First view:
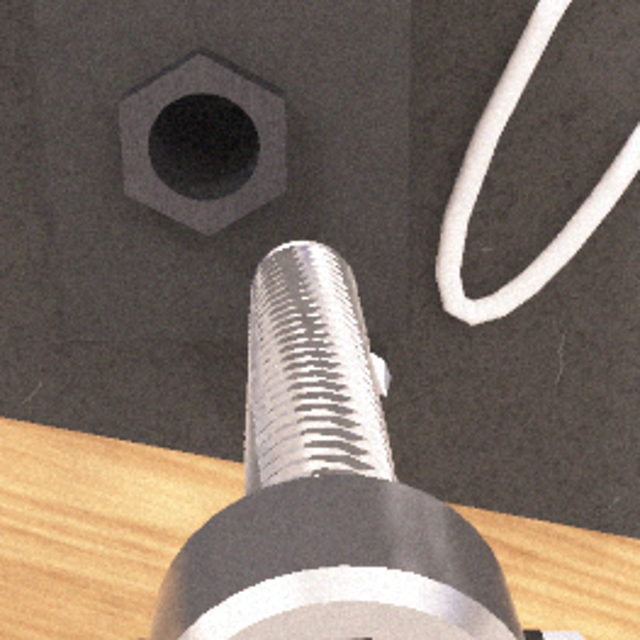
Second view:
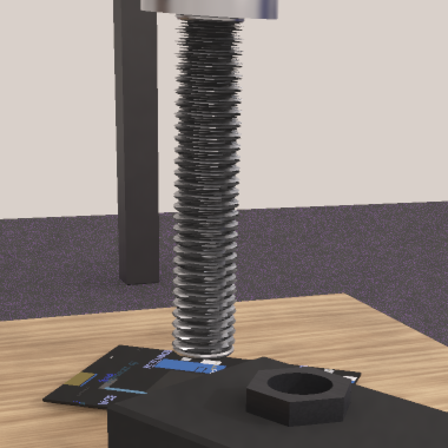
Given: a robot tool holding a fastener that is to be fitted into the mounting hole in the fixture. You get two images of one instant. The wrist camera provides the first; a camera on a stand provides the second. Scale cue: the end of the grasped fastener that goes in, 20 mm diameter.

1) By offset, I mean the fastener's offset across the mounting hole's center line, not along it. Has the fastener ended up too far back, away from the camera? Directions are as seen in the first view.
Yes
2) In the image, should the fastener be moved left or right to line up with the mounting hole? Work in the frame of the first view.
Left
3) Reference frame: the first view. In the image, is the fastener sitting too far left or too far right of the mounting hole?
Right
